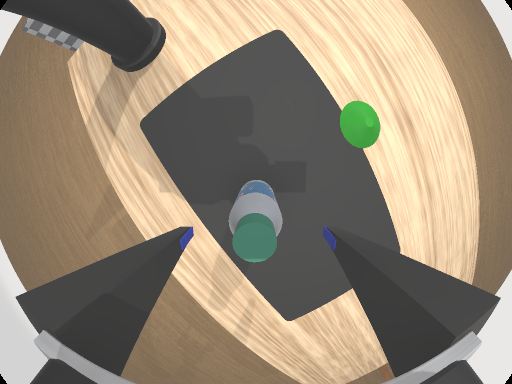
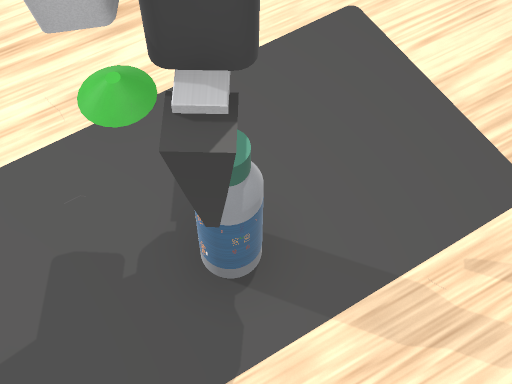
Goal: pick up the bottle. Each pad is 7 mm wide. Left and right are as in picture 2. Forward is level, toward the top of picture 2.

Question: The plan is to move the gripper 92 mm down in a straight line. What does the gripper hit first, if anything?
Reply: Nothing
